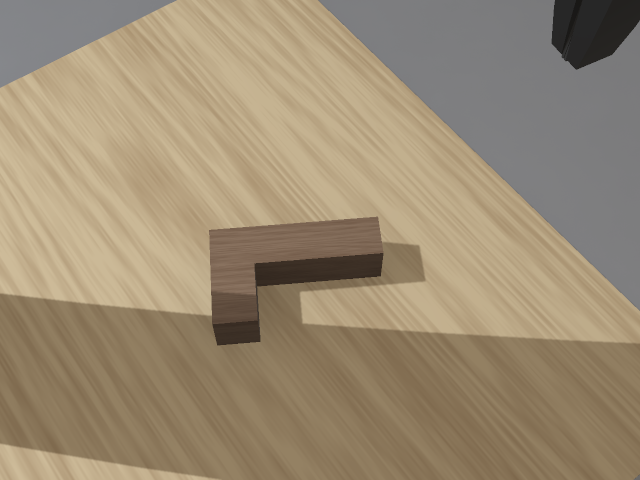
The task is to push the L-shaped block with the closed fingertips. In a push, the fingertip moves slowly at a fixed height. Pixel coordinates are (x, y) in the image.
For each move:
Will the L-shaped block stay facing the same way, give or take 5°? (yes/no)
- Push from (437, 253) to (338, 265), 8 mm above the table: yes
